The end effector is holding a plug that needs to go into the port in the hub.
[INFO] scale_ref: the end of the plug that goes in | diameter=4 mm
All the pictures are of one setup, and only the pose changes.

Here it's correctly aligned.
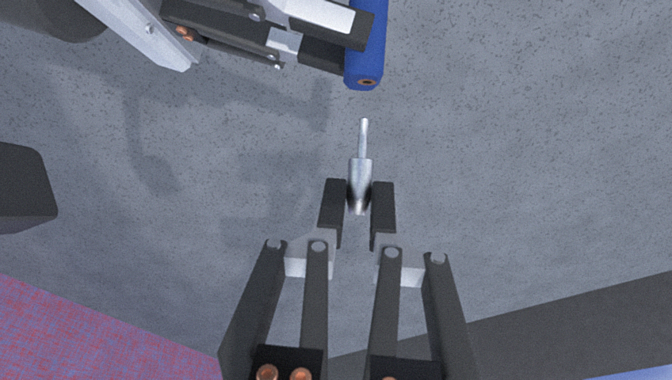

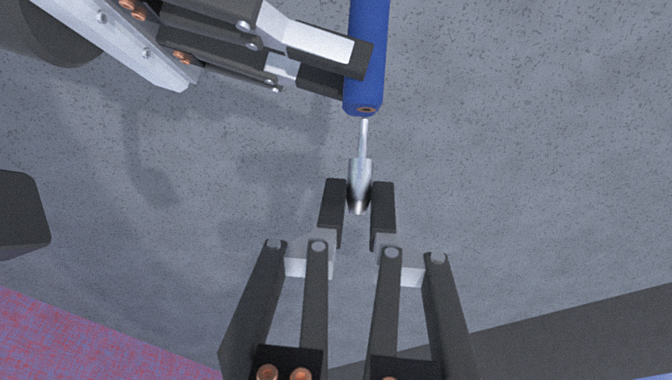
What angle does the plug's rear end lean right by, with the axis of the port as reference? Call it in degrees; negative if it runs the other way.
0.0

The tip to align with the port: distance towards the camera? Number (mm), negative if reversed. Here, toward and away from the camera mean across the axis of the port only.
+4

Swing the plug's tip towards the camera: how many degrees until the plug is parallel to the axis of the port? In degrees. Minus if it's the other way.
+0.9
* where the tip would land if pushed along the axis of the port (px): [364, 111]

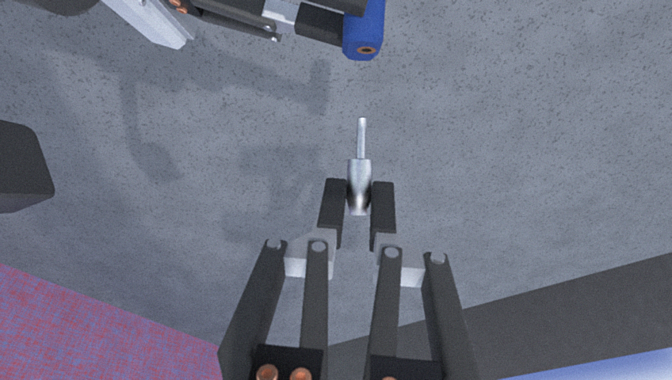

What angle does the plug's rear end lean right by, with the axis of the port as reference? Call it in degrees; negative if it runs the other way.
+1.2

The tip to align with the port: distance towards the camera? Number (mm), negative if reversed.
+1

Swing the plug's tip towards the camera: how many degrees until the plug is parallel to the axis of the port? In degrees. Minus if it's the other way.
-2.3
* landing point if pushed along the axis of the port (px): [365, 51]

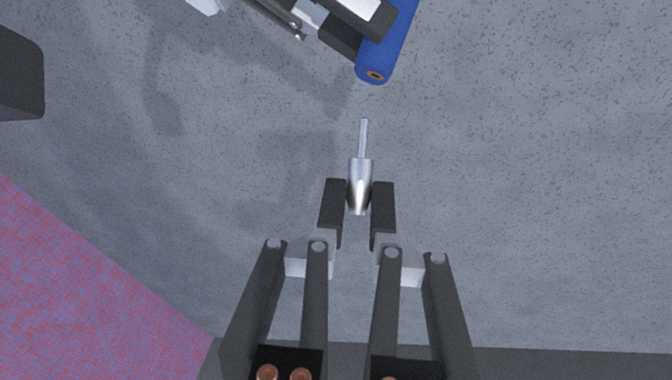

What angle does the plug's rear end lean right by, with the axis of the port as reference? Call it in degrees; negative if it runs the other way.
+16.7

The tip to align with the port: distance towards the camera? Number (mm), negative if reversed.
0

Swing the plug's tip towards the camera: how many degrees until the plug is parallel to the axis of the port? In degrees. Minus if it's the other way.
+1.3
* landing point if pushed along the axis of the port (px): [379, 77]

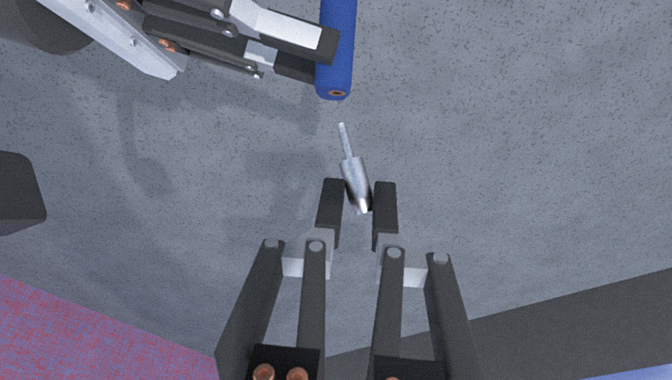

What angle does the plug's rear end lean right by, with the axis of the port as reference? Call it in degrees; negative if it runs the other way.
+18.3

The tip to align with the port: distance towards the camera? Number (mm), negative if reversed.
-5

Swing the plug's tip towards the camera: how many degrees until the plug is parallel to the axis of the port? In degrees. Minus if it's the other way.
+9.2
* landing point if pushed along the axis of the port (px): [342, 90]

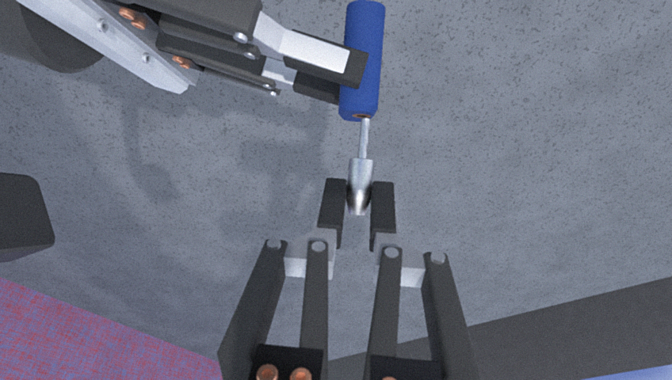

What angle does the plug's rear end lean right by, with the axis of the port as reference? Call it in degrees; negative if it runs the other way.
-0.9

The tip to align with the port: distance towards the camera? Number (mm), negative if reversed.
-1

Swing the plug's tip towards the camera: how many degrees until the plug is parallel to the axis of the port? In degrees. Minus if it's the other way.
-1.0
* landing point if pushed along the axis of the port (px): [366, 115]

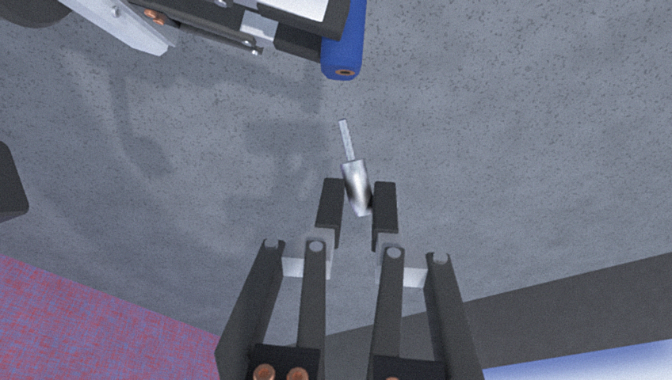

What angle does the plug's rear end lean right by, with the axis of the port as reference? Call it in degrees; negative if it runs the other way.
+18.1

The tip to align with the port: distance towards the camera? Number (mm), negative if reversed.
+3

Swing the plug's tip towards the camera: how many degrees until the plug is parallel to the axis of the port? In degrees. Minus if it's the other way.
-6.8
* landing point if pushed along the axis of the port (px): [345, 74]

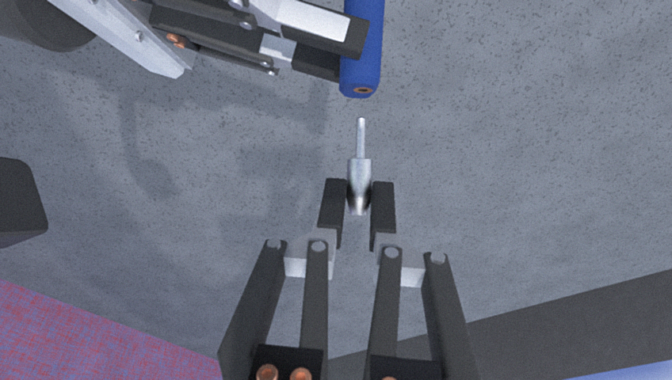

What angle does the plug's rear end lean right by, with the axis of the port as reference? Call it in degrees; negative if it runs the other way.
+2.0

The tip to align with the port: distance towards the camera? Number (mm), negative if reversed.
+4

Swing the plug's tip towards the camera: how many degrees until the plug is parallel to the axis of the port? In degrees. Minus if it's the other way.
-1.1
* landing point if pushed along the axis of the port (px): [362, 92]
